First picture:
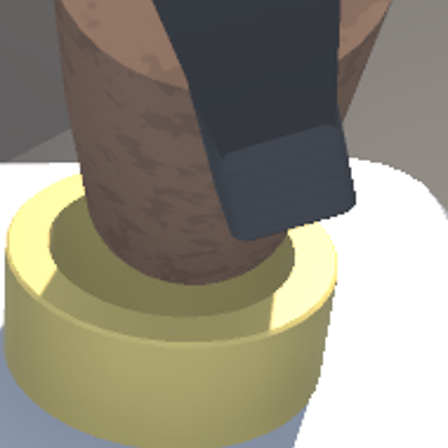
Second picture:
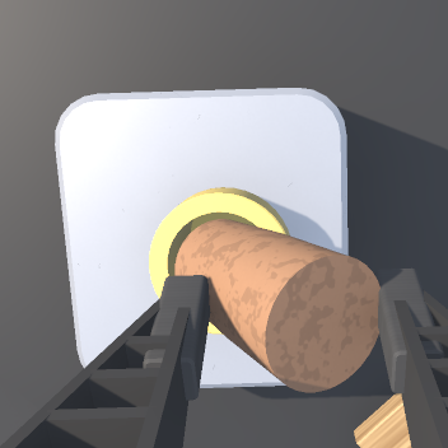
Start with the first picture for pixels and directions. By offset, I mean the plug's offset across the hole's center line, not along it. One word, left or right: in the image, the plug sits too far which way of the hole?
right

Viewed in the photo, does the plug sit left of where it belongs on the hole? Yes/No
No

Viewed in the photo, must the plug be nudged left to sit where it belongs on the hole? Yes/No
Yes

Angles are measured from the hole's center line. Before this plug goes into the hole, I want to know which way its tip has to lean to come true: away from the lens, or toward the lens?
Toward the lens
